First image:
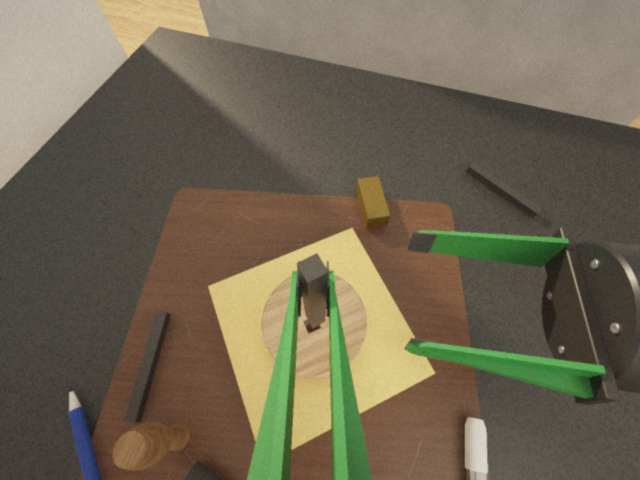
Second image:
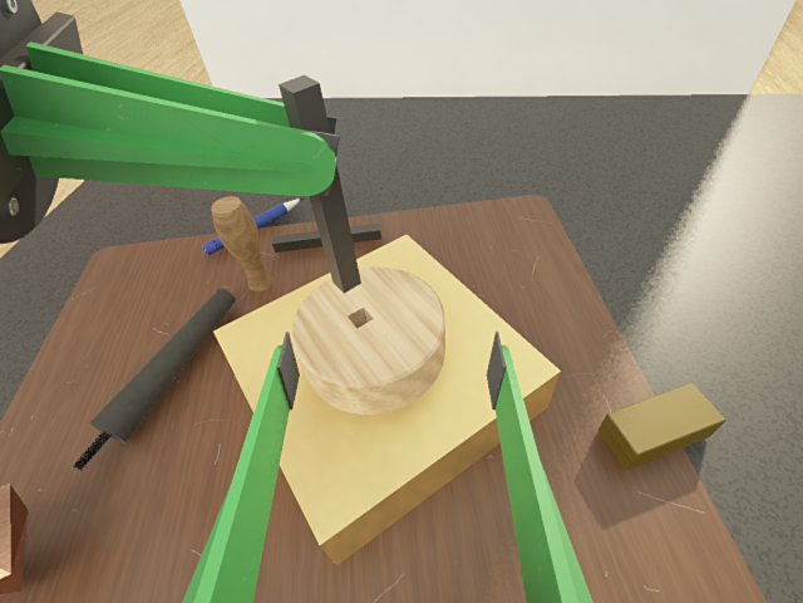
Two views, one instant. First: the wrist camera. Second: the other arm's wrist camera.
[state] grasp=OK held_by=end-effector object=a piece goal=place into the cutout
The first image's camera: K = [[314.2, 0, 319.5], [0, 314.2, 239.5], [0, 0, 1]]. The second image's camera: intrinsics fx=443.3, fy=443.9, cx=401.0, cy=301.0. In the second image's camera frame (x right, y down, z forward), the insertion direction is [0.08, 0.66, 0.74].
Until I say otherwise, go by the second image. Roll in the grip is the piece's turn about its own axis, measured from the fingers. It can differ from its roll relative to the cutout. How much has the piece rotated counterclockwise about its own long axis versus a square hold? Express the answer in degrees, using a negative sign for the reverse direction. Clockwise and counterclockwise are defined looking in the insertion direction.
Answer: 29
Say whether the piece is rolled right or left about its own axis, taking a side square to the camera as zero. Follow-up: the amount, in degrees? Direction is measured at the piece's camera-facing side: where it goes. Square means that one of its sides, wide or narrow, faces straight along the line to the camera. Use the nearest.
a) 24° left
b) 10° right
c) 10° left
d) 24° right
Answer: d
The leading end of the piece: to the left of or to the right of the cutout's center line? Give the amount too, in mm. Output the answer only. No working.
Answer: left, 2.4 mm
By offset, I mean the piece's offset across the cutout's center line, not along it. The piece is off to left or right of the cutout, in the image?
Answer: Left
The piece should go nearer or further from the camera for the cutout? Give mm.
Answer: Further, 2.6 mm.
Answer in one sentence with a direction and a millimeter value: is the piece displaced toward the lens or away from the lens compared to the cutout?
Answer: It is displaced 2.6 mm toward the lens.
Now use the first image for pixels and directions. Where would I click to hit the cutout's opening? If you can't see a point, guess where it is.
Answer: (312, 324)
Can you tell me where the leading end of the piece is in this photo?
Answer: (315, 318)
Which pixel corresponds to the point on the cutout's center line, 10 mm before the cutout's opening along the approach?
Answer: (311, 321)
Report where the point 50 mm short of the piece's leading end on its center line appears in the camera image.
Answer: (314, 295)
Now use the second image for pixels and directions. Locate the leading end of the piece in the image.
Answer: (347, 283)
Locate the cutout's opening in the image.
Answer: (360, 317)
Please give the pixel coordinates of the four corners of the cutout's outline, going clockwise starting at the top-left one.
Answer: (346, 316), (364, 306), (374, 318), (356, 328)
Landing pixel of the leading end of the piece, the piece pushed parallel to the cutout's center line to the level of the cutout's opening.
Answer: (356, 322)
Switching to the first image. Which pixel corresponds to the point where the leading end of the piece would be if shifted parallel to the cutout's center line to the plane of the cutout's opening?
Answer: (315, 327)
